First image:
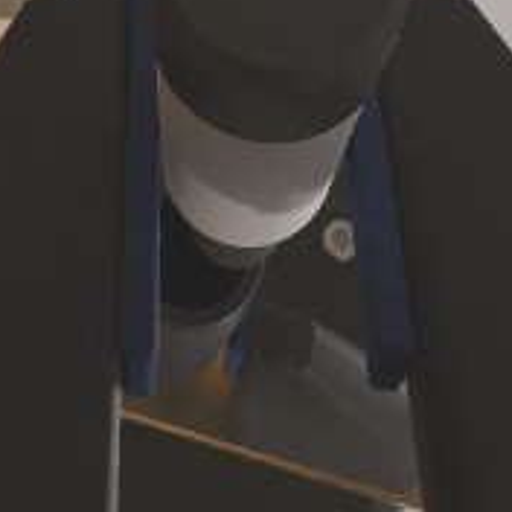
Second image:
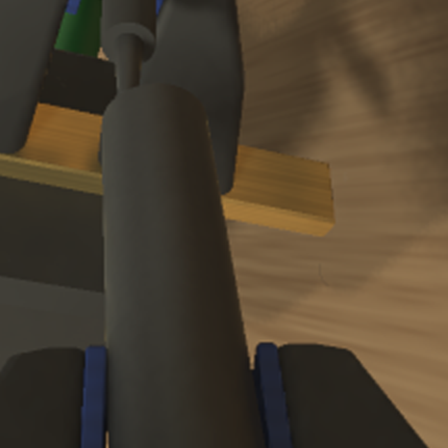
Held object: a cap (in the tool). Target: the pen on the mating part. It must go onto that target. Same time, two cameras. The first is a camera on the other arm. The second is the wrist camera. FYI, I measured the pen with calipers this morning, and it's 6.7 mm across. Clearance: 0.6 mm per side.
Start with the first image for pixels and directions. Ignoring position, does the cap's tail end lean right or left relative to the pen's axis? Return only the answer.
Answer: Left

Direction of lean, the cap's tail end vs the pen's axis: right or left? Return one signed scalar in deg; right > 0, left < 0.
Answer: -2

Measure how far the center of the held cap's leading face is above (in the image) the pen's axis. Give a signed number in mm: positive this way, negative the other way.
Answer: 0.6

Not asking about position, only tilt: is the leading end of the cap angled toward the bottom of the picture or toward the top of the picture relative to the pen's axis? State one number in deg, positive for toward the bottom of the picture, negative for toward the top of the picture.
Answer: 1
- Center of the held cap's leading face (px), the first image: (193, 246)
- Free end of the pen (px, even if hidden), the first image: (231, 244)
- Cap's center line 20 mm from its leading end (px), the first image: (181, 291)
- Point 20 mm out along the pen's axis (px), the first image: (222, 296)
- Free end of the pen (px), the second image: (128, 97)
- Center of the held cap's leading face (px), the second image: (154, 122)
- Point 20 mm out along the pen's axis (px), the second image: (126, 252)
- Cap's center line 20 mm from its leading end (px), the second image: (170, 289)
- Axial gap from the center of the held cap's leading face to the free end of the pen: 3.8 mm
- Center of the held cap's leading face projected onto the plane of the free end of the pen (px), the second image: (153, 97)
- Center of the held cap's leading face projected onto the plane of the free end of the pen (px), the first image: (194, 235)
